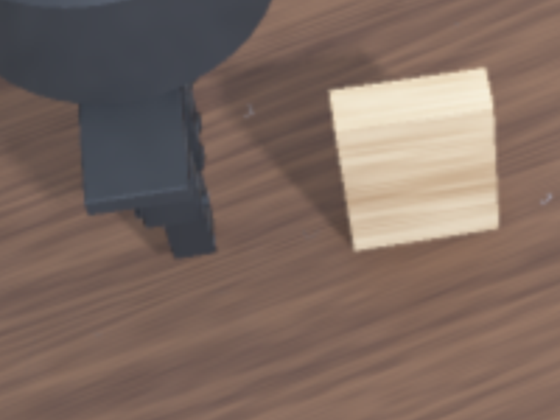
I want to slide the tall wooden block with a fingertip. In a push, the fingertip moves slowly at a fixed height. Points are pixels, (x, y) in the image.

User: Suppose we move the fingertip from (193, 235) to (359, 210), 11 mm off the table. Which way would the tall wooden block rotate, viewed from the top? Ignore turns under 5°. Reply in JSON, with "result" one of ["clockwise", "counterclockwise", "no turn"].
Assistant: {"result": "no turn"}
